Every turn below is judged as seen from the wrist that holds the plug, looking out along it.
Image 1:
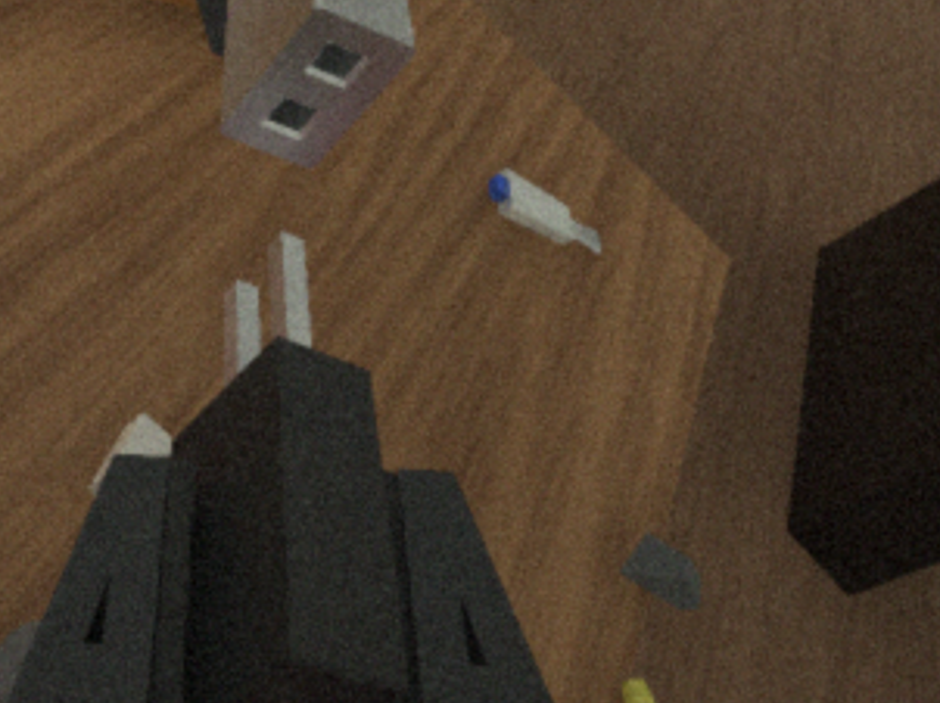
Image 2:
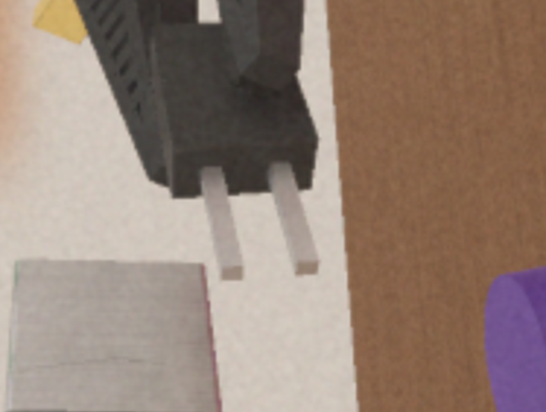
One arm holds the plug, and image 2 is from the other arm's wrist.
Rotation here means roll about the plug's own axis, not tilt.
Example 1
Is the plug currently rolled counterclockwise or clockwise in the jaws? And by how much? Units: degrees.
clockwise, 29°
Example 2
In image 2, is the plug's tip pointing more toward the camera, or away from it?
toward
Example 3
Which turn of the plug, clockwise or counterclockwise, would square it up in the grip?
counterclockwise
